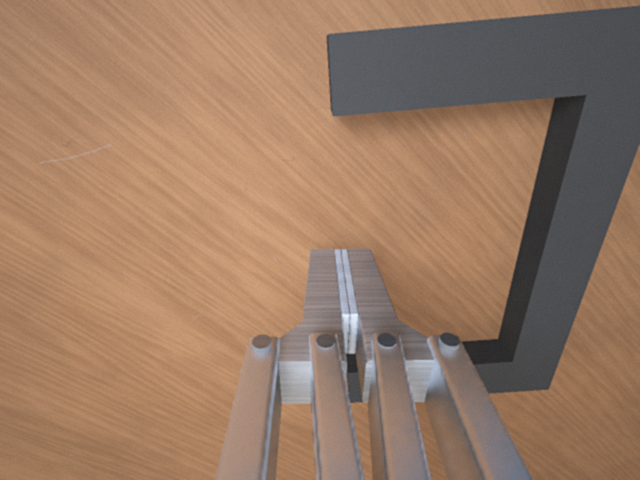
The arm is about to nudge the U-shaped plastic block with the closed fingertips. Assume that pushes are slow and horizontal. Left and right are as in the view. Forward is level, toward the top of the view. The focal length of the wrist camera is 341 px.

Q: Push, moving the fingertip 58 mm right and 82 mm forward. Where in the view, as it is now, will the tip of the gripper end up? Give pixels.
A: (569, 1)

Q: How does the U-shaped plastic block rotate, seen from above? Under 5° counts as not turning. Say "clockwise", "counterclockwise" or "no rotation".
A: clockwise
